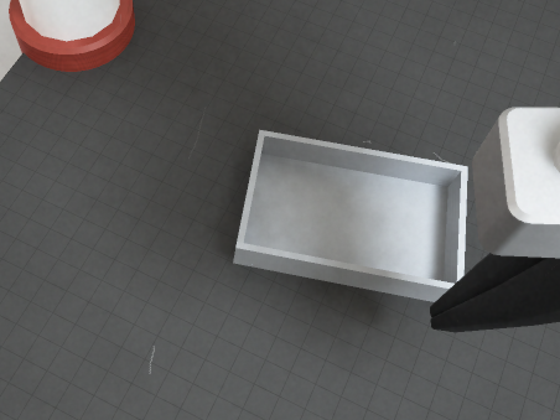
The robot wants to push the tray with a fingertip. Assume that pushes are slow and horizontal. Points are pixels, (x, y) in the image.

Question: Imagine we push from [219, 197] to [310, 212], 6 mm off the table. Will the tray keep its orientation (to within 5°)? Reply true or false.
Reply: true
